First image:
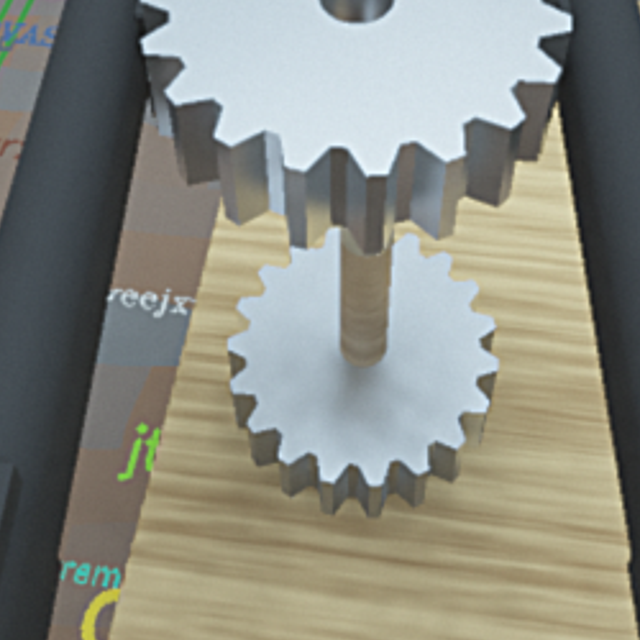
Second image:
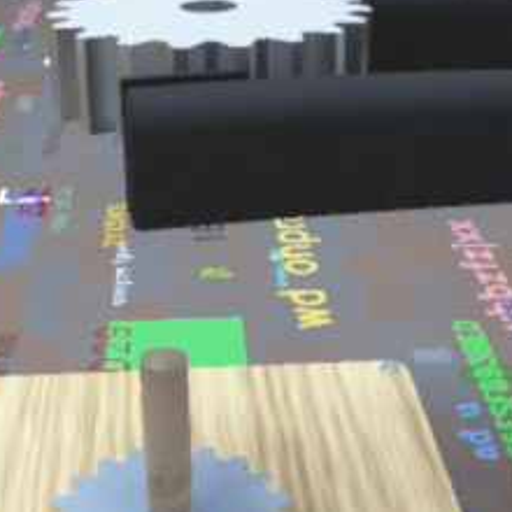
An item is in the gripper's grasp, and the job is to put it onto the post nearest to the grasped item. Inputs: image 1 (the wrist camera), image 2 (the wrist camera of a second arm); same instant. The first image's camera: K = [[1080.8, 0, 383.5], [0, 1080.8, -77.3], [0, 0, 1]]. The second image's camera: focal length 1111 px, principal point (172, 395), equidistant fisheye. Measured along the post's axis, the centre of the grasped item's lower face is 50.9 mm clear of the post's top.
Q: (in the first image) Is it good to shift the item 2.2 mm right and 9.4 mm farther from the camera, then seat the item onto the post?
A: Yes. It's already straight, so go ahead.
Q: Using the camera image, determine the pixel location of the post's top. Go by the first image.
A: (366, 232)
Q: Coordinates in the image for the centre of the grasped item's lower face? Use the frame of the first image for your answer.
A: (355, 77)
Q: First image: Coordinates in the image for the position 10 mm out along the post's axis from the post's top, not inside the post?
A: (368, 198)
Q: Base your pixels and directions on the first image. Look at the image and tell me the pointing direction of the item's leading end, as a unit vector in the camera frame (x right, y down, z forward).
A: [-0.03, 0.75, 0.66]
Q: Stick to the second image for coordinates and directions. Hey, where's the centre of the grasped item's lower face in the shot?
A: (210, 95)
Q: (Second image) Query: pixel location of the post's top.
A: (163, 357)
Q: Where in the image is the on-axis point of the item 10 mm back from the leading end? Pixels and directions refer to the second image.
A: (209, 37)
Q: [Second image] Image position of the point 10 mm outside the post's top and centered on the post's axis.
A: (161, 310)
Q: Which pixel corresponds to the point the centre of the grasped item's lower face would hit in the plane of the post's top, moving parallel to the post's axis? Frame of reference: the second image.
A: (215, 359)
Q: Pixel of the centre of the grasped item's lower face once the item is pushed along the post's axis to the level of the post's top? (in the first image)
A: (352, 283)
